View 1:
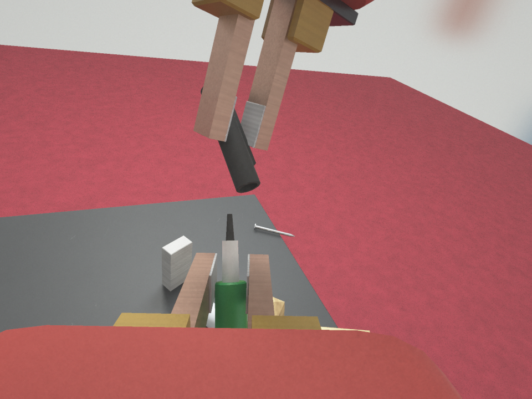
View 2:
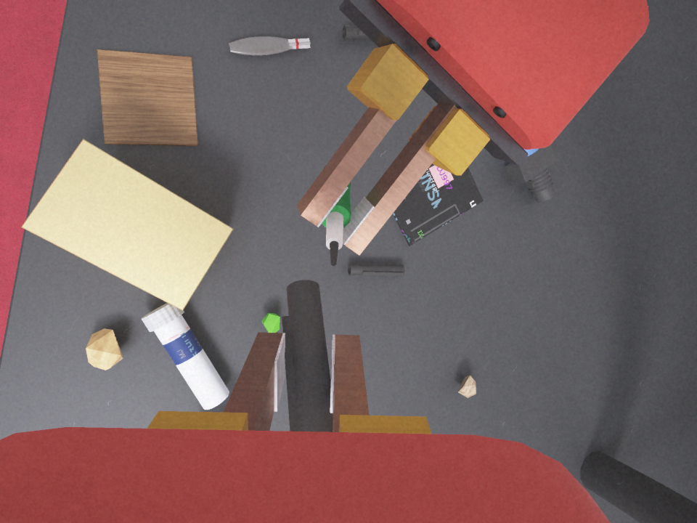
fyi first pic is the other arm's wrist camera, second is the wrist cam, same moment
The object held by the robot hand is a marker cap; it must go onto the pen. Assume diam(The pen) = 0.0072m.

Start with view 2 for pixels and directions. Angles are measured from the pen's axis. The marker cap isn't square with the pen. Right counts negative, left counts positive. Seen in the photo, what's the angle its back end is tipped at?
-9.7°
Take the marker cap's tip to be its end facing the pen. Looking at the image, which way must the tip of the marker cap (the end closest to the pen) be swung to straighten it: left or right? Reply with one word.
right
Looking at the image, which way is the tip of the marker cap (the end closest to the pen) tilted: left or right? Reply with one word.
left
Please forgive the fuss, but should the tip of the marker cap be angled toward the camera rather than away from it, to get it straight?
No
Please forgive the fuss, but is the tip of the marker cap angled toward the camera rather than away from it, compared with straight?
Yes
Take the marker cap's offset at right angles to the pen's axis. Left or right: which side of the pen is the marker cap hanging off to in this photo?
left
